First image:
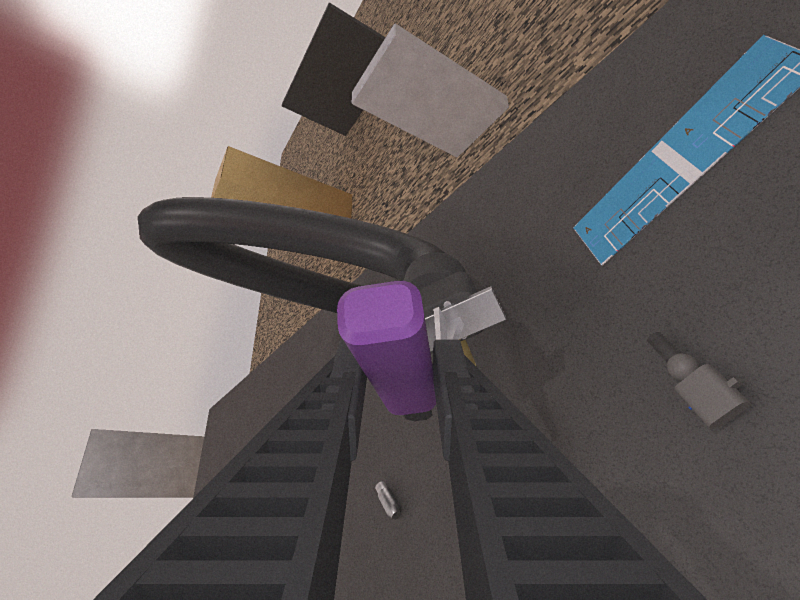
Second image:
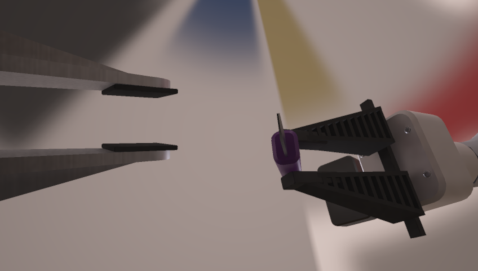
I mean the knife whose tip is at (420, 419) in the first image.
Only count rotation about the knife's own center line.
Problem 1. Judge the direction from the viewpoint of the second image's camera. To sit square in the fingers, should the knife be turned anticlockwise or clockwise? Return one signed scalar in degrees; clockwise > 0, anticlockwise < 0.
-6

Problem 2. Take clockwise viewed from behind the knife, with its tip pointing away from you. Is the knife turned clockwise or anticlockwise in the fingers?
Anticlockwise
